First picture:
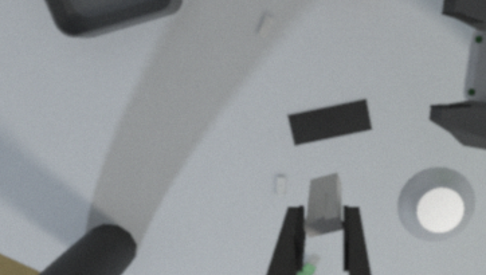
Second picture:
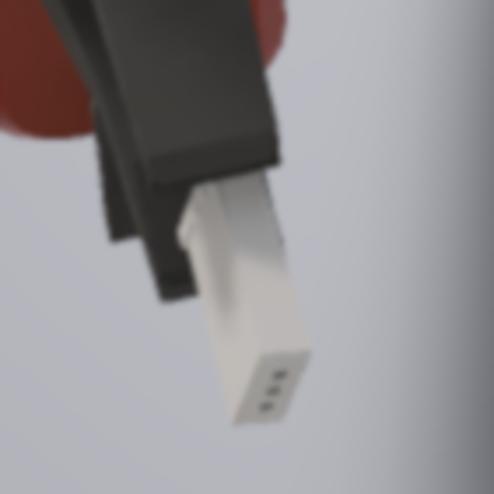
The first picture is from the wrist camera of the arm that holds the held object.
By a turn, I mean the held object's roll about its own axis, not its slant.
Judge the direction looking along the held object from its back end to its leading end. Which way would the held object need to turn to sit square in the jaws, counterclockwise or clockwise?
Clockwise

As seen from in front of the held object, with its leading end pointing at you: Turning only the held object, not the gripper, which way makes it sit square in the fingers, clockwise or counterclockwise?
Counterclockwise

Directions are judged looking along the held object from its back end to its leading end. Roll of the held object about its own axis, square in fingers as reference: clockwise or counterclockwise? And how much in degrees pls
Counterclockwise, 17.6 degrees

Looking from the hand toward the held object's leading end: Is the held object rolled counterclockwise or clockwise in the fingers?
Counterclockwise
